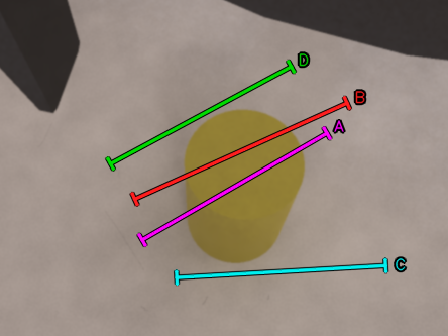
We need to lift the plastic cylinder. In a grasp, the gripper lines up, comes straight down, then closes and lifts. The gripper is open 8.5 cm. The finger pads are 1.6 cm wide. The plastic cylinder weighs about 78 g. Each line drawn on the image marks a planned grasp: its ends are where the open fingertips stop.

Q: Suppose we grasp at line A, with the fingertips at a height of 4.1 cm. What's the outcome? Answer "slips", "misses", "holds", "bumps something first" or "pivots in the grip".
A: holds
